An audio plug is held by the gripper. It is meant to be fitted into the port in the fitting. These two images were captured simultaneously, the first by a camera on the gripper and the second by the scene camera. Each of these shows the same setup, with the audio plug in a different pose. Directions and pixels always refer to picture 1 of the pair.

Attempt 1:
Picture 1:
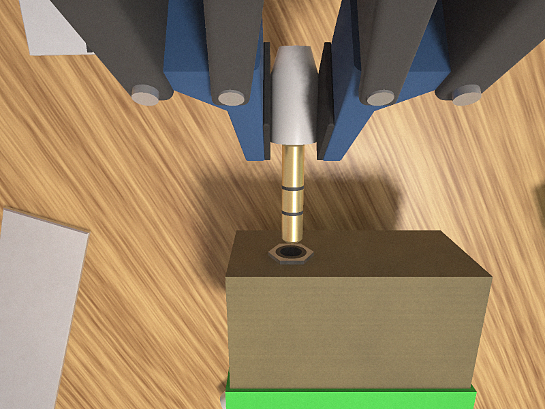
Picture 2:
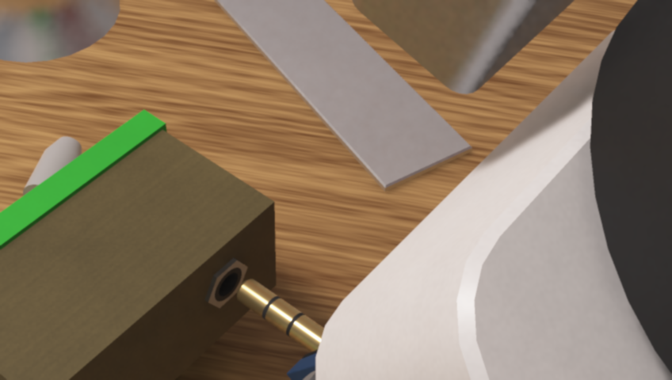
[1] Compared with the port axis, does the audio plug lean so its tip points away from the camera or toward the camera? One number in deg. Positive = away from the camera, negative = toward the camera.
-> 0

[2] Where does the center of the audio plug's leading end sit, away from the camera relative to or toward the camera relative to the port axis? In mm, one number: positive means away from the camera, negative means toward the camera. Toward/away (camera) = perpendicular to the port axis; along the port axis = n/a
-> -3.1

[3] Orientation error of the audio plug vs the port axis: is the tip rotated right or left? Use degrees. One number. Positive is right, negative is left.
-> 0
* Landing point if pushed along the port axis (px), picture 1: [291, 256]
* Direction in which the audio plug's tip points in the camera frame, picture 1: [0.00, 0.95, 0.30]
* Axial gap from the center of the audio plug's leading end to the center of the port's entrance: 5.2 mm

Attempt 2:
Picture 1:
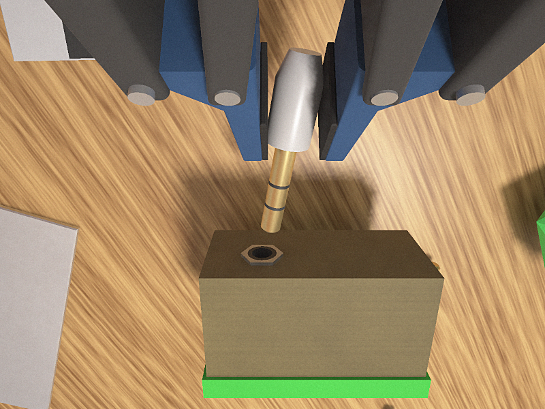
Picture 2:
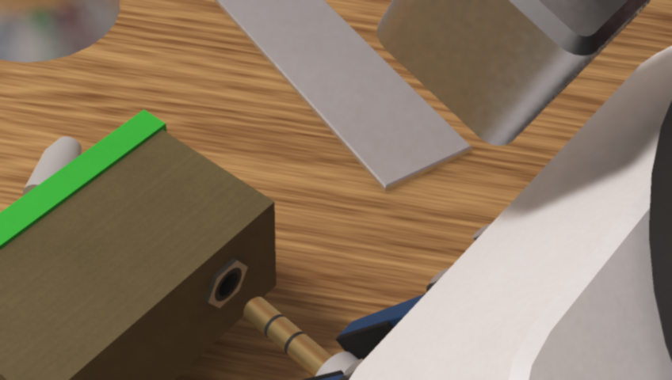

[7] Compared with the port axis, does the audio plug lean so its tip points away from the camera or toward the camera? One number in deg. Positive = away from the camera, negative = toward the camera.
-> +10

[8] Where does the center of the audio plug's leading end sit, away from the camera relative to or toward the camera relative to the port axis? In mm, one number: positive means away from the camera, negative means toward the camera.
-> -3.1

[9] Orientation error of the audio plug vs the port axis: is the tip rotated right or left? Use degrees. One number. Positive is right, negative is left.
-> -9
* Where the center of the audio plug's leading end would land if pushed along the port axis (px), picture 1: [270, 257]
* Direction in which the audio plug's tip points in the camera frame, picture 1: [-0.17, 0.85, 0.50]
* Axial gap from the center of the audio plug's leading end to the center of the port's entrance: 10.3 mm

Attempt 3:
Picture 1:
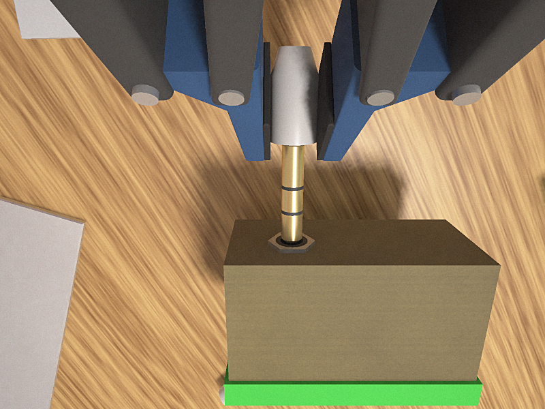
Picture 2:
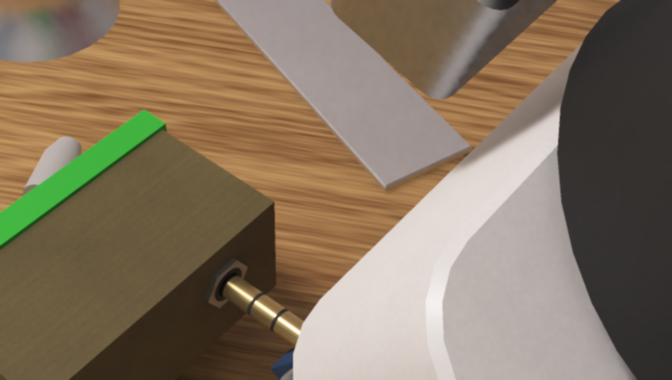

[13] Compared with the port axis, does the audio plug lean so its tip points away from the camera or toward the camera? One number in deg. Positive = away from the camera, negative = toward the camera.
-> 0

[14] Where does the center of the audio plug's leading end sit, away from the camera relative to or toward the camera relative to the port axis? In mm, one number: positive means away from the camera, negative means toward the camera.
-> 0.0

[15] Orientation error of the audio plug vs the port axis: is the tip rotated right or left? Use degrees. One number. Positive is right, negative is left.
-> 0
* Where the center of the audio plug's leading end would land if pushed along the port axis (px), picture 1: [291, 240]
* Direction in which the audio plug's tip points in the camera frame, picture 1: [0.00, 0.95, 0.32]
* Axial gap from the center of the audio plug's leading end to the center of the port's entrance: 0.1 mm
